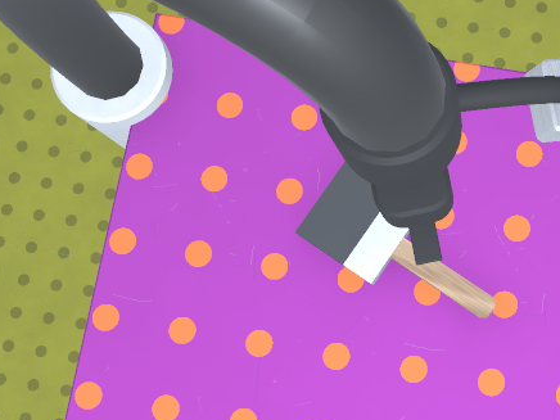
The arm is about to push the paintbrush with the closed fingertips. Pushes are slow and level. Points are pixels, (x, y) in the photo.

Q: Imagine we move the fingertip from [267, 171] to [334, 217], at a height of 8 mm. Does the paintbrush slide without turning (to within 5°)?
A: Yes
